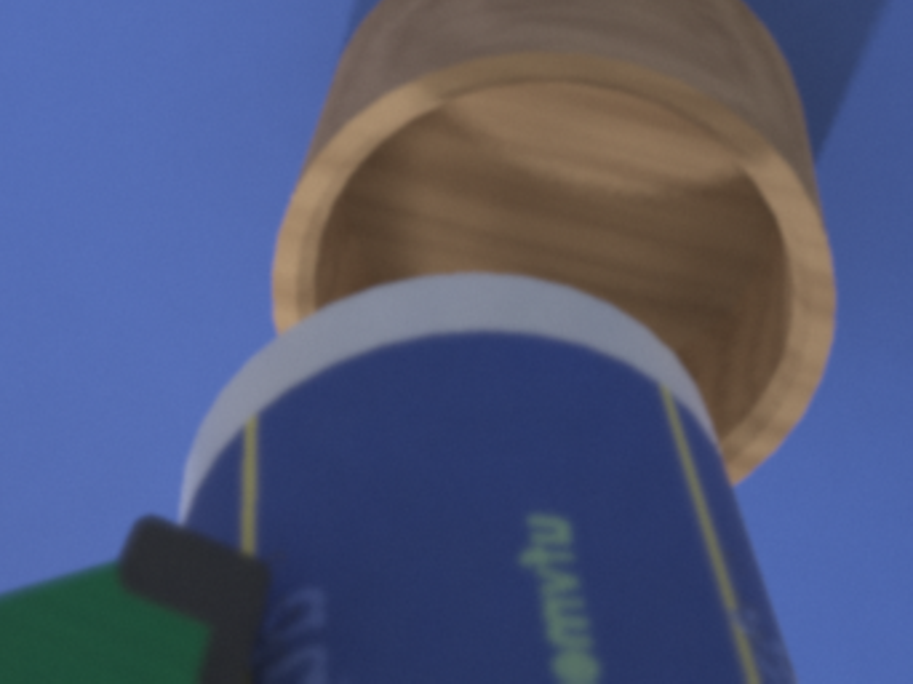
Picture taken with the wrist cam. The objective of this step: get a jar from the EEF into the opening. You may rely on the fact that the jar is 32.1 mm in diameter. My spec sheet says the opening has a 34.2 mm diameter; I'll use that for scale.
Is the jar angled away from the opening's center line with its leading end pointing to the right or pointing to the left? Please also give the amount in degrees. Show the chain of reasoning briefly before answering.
Leading end at (450, 475)
10 mm back along its center line: (466, 598)
If it were straight, that would be at (433, 592)
The difference has a component of 32.8 px to the right
At about 17.93 px/mm, that's 32.8 / 17.93 = 1.8 mm
Its rear end leans asin(1.8 / 10) = 10° that way, so its leading end points to the left
Answer: Left, 10 deg
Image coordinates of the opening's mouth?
(551, 307)
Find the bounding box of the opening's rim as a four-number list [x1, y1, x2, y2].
[312, 91, 794, 505]
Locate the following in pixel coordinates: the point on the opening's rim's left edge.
(312, 280)
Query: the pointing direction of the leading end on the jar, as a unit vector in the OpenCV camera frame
[-0.13, -0.39, 0.91]
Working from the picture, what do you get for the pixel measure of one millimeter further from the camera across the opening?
12.1
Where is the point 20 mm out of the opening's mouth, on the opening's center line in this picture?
(538, 495)
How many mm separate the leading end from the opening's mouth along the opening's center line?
18.8 mm
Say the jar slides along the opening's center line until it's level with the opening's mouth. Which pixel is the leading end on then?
(475, 302)
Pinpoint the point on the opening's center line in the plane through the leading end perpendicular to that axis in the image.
(538, 482)
